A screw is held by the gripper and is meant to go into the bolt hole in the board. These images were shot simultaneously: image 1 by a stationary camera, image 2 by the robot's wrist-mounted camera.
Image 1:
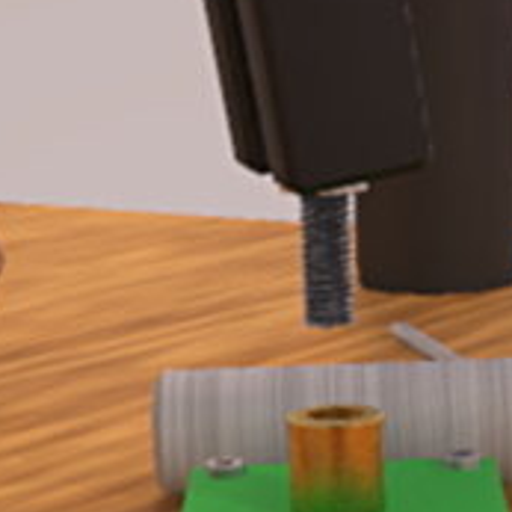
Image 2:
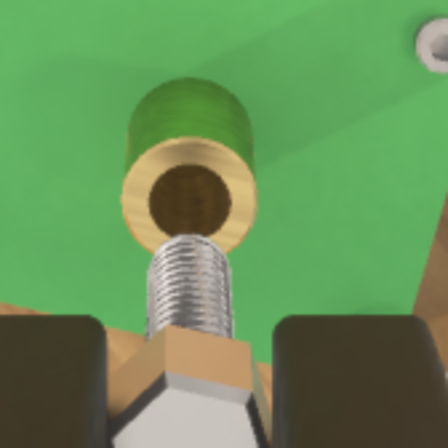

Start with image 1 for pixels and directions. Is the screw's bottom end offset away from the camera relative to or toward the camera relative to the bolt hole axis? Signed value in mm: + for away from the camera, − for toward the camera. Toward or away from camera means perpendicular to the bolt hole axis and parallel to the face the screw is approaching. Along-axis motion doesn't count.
-0.1
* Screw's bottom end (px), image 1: (329, 324)
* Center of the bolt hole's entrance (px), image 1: (334, 413)
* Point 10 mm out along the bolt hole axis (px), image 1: (332, 347)
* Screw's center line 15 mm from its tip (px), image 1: (325, 222)
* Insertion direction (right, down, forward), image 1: [0.04, 0.96, 0.29]
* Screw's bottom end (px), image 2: (189, 269)
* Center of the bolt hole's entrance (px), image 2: (189, 202)
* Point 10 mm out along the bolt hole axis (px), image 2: (189, 253)
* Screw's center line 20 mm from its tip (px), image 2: (189, 400)
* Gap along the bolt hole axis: 13.5 mm
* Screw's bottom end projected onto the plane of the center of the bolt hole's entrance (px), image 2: (189, 199)
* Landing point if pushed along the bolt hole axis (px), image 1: (332, 414)
